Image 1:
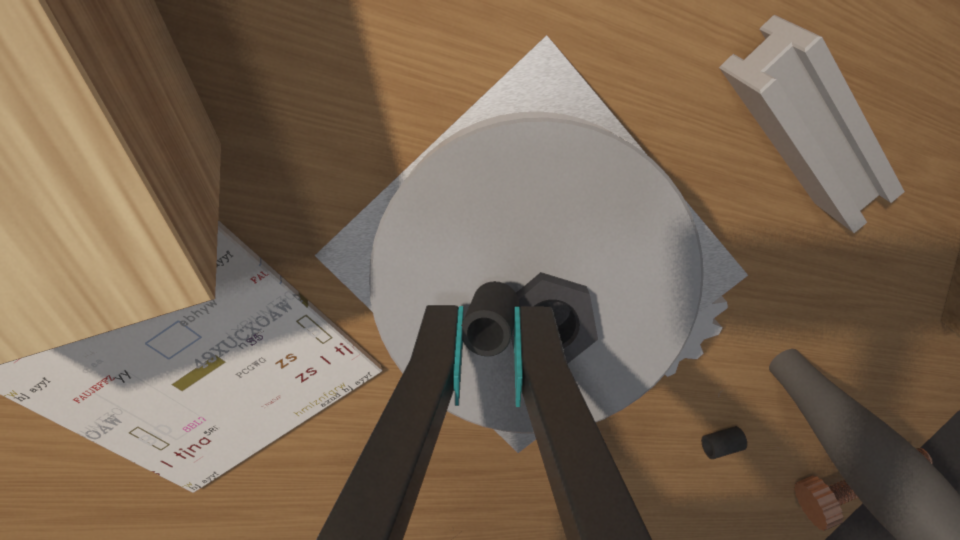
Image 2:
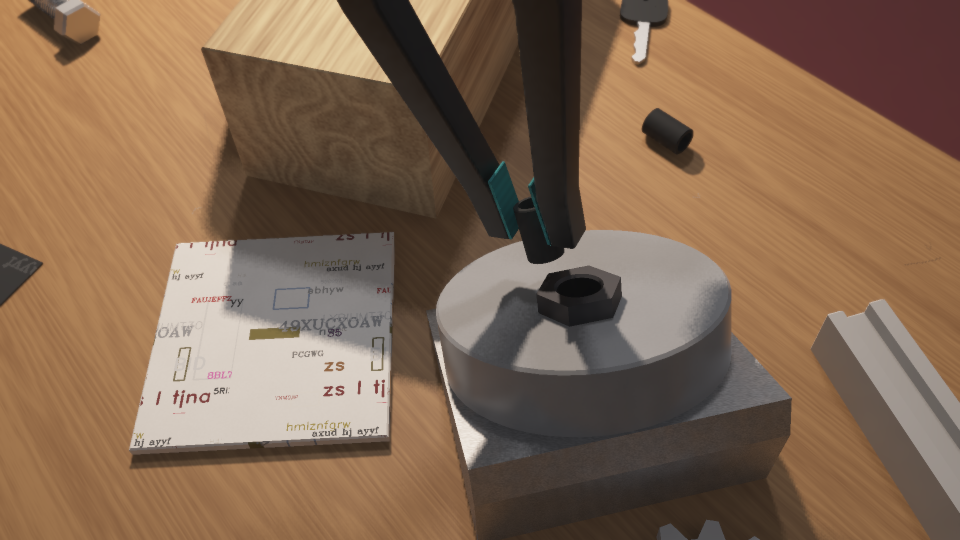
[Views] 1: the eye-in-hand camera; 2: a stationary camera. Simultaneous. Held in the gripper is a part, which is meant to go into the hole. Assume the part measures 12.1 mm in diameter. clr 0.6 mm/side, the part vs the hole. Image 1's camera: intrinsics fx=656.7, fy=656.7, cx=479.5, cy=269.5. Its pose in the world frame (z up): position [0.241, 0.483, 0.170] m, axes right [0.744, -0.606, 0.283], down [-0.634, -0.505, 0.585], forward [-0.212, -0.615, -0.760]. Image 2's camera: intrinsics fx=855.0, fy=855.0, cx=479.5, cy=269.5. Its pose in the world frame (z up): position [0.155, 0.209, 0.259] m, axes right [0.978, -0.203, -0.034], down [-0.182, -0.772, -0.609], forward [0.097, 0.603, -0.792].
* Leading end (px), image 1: (495,302)
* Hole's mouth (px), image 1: (551,325)
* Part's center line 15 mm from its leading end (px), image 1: (487,328)
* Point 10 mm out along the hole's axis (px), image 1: (555,340)
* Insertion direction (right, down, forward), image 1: [0.02, -0.30, 0.95]
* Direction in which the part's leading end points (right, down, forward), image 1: [0.16, -0.36, 0.92]
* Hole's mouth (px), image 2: (578,285)
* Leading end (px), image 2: (546,254)
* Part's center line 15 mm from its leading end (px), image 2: (534,212)
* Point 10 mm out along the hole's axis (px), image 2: (576,255)
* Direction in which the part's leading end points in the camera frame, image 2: [0.27, 0.87, 0.41]
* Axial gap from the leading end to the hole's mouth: 4.2 mm
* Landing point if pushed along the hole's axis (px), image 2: (547,266)
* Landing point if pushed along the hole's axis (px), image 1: (495,297)
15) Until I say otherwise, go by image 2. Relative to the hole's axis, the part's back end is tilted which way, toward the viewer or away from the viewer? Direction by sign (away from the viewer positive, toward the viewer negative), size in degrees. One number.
1
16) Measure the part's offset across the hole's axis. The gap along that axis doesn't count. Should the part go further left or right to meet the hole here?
right
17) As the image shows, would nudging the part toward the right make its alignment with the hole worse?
No
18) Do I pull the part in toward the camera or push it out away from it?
Pull it in toward the camera, 14.5 mm.
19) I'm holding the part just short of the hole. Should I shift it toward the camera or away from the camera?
I should shift it toward the camera.
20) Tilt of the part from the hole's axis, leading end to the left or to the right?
Right
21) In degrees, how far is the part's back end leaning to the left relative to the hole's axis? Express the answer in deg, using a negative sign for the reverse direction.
9
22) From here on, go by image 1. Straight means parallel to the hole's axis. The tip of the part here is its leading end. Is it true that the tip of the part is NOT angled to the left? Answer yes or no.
yes
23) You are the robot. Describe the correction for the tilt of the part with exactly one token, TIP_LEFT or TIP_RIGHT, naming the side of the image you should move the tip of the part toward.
TIP_LEFT
